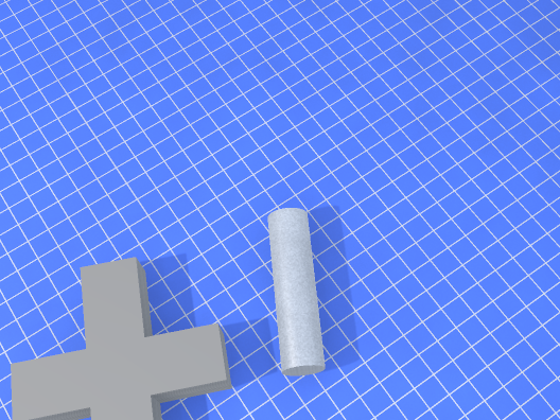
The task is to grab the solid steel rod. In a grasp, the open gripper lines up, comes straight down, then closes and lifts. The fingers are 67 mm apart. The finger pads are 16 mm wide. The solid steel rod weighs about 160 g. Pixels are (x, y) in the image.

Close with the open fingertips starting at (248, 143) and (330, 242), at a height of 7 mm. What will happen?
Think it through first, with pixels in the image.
Way in: clear.
The fingers overlap it by 11 mm from their tips.
They only catch its edge, so the first finger pushes it aside.
Answer: A finger catches its edge, and pushes it aside.
